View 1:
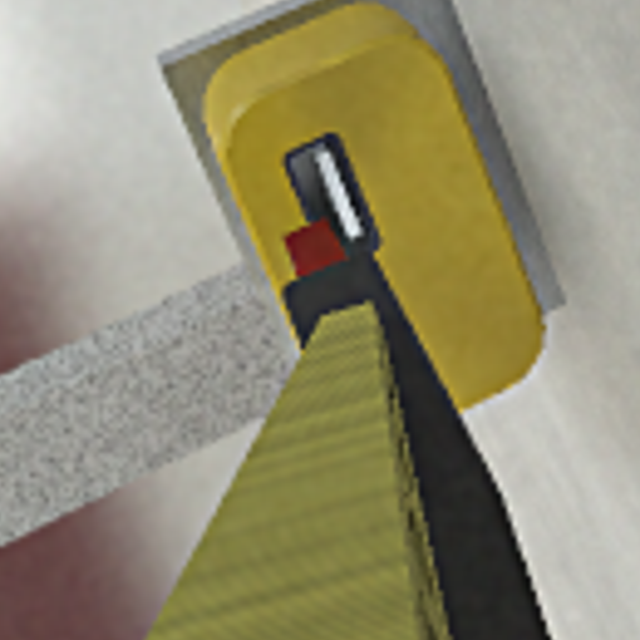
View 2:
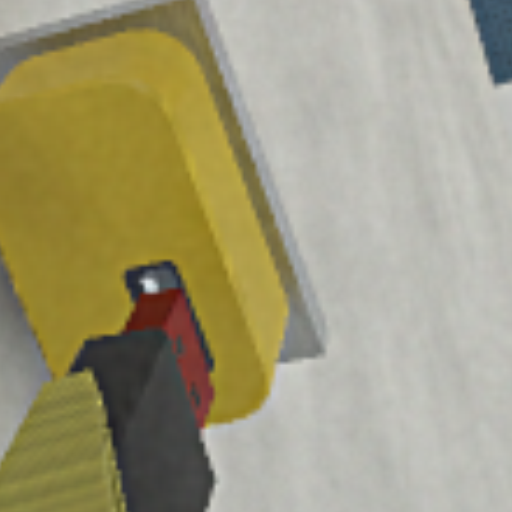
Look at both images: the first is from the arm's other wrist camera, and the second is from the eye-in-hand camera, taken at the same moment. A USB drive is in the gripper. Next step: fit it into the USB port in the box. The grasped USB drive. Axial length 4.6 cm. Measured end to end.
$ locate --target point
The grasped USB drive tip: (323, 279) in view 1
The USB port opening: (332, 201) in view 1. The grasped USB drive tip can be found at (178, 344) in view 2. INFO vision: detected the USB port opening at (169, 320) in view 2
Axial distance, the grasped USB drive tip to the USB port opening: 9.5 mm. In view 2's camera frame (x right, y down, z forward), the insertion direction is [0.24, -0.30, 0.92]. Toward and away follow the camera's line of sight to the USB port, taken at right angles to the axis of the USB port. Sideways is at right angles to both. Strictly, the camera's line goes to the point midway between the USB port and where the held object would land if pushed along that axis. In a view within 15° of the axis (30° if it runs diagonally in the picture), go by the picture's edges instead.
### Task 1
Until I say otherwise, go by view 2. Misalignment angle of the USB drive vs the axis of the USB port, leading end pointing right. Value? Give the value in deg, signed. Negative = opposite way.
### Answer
2
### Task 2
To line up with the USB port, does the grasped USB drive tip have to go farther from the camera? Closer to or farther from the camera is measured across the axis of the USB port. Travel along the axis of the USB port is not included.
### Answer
Yes
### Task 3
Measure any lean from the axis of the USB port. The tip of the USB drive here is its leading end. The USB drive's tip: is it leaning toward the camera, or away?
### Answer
away
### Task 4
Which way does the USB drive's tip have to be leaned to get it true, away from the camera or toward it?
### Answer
Toward
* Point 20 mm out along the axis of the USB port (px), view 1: (378, 286)
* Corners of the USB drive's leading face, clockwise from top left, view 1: (281, 234), (326, 215), (365, 323), (321, 342)
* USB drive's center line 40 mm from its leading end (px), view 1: (447, 552)
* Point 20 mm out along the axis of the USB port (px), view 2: (126, 436)
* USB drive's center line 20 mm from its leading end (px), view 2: (128, 462)
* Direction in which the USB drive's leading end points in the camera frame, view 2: [0.26, -0.24, 0.94]
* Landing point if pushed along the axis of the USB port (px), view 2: (195, 293)
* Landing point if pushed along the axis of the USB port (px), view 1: (305, 239)
